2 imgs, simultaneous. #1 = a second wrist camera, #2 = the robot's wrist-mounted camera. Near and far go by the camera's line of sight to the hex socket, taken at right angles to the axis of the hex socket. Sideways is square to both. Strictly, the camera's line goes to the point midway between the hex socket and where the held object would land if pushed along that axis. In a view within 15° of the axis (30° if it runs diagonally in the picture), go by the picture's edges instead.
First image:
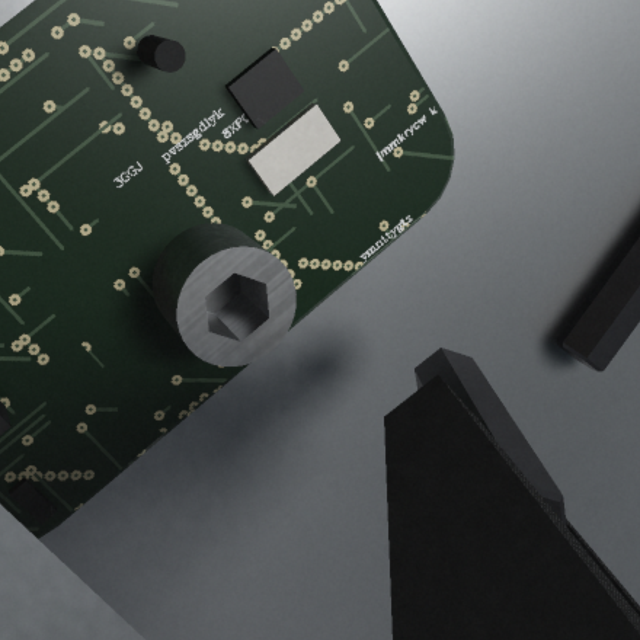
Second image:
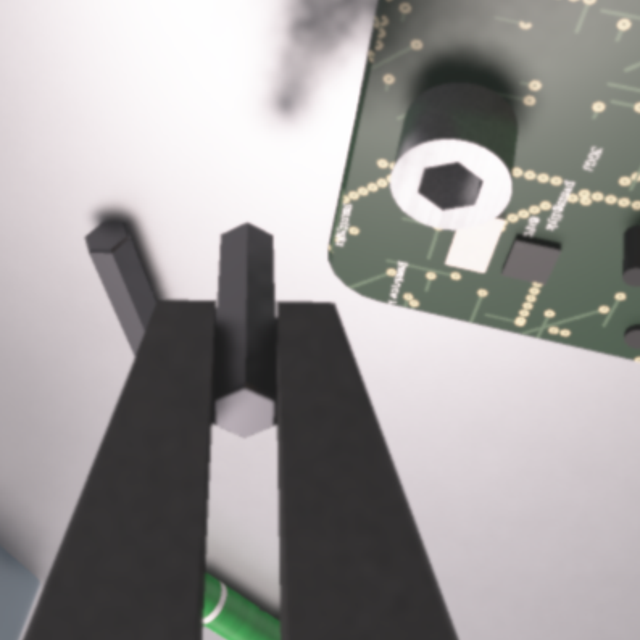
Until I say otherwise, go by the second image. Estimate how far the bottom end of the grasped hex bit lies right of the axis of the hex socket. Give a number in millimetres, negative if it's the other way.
-22
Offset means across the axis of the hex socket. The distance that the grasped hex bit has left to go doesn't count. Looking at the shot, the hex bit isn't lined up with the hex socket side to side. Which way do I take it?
Right
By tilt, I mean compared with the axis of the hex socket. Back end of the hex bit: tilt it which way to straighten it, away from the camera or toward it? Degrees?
Away from the camera, 15°
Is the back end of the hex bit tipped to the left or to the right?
right
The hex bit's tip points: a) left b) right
a
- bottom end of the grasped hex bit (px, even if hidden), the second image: (246,245)
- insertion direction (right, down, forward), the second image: [0.24, -0.77, 0.59]
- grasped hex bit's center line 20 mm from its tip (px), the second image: (245,346)
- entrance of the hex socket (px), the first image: (237,307)
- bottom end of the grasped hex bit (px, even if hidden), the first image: (444,376)
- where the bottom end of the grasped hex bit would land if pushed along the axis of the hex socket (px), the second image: (253,225)
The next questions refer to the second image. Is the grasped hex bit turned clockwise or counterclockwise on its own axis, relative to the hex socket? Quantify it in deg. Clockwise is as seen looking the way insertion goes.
5° counterclockwise
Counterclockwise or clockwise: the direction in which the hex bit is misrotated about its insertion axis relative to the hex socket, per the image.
counterclockwise
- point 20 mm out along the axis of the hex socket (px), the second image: (427,318)
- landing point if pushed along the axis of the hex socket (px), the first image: (428,364)
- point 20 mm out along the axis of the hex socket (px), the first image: (313,381)
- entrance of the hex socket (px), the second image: (450,186)
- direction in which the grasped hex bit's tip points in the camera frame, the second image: [0.02, -0.62, 0.78]
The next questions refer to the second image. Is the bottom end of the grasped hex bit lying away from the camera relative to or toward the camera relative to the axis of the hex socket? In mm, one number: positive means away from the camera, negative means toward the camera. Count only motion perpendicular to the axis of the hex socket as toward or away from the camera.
14
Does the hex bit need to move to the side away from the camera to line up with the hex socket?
No
